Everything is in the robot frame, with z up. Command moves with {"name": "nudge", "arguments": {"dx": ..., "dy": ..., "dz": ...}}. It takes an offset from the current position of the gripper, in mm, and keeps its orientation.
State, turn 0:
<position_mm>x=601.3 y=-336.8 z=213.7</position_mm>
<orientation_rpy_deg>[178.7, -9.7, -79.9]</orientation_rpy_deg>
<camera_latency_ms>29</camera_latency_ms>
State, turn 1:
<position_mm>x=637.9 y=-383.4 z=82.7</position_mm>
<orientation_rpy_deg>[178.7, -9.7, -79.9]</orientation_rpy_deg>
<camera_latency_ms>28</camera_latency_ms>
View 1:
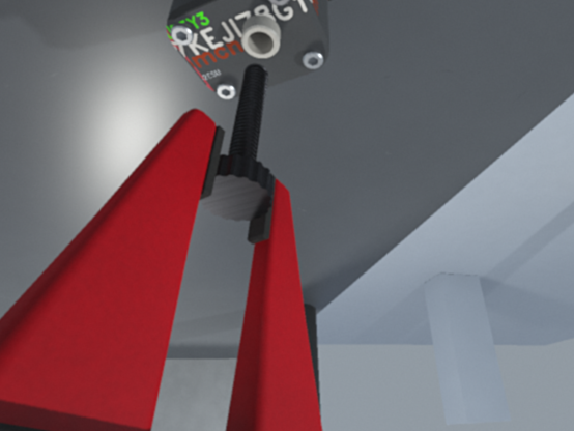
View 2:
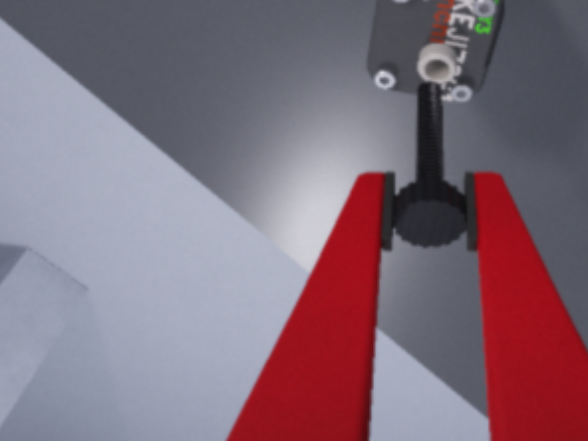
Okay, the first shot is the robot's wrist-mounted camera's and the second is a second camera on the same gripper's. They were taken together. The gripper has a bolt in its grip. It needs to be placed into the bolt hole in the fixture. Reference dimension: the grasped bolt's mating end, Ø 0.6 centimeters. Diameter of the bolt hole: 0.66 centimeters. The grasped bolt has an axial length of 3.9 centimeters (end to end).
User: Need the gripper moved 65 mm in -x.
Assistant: {"name": "nudge", "arguments": {"dx": -65.0, "dy": 0.0, "dz": 0.0}}
